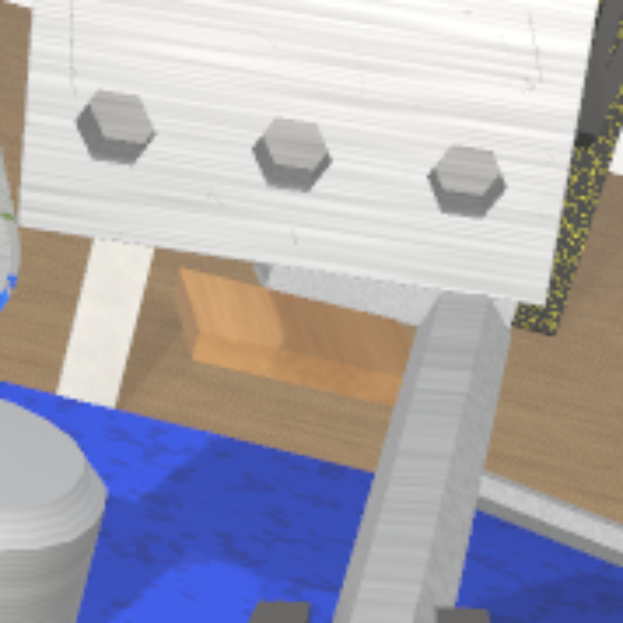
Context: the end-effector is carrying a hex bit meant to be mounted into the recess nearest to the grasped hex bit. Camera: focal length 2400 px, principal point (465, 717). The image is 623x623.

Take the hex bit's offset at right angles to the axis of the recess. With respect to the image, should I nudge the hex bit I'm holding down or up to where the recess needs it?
down
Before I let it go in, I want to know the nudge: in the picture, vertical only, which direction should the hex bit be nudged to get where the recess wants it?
Down
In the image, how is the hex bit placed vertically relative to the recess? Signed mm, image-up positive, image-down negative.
+4.2 mm
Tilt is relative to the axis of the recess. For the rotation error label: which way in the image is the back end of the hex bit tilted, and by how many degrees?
Left, 5°
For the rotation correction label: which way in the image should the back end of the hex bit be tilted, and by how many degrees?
Right, 5°
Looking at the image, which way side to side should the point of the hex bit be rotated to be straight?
Left
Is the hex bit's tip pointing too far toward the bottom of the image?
No
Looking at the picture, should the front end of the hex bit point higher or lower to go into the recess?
lower
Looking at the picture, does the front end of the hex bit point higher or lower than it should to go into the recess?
higher
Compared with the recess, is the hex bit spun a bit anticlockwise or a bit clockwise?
anticlockwise
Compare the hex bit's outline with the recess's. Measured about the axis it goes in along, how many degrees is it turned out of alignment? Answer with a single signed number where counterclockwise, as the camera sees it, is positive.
+6 degrees
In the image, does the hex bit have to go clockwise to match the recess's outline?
Yes.
